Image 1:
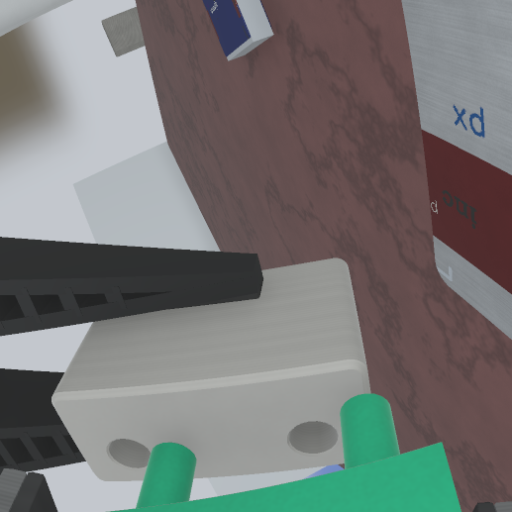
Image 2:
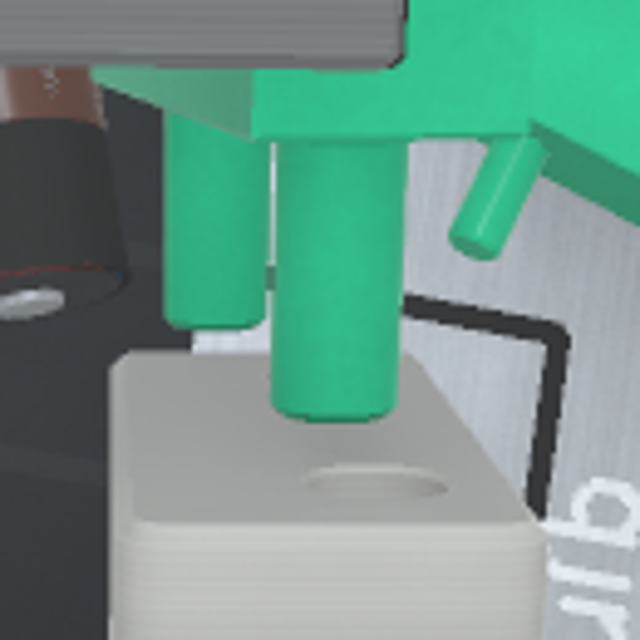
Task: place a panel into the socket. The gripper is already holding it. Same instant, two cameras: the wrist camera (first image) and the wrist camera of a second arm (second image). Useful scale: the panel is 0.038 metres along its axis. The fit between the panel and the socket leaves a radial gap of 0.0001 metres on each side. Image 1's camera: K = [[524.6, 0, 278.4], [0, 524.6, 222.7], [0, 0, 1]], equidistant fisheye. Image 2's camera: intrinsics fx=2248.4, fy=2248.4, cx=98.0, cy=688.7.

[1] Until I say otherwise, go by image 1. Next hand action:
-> Roll the panel 10° clockwise, as seen from its rear end. Shift the panel 7.0 mm left and 6.7 mm away from the camera. Then guide it straight in.
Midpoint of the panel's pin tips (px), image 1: (264, 435)
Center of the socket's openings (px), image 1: (217, 449)
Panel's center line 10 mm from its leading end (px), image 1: (261, 487)
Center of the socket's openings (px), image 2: (347, 422)
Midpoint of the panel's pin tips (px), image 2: (268, 364)
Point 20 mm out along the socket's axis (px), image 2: (359, 79)
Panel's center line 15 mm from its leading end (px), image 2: (274, 123)
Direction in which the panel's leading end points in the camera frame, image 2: [0.00, 0.95, 0.32]
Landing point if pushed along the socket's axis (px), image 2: (267, 393)
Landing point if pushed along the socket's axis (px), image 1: (265, 426)

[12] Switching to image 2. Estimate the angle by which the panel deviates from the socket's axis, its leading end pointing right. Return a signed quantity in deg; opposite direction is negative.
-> 0

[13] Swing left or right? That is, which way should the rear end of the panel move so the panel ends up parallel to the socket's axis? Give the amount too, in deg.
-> 0°
